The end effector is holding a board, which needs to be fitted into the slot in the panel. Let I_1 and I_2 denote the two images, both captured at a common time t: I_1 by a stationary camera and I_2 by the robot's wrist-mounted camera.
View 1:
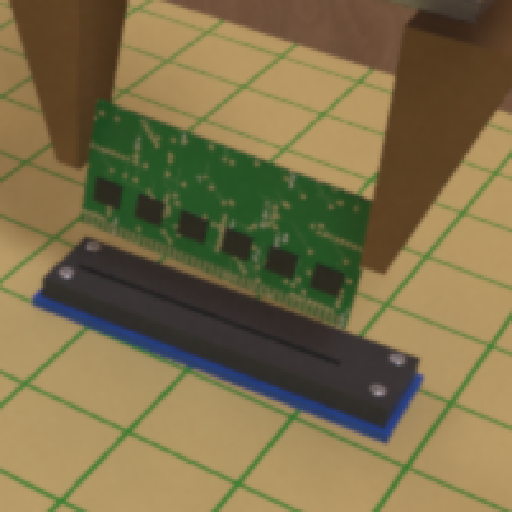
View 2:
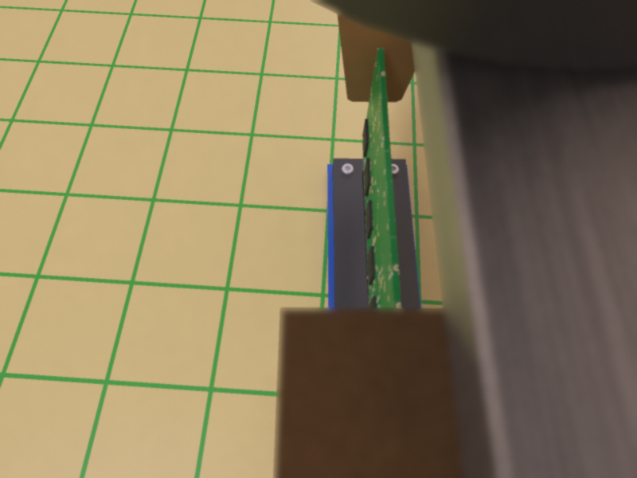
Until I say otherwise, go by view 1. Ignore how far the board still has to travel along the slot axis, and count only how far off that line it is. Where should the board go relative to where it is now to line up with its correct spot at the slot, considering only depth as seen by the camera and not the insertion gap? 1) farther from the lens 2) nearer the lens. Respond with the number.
1
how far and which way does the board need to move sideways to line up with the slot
0.8 mm right
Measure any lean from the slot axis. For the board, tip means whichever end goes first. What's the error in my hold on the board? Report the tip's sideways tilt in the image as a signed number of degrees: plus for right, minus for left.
-2°
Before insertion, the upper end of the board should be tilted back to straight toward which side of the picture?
Left
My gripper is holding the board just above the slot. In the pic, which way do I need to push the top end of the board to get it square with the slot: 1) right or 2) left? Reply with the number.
2
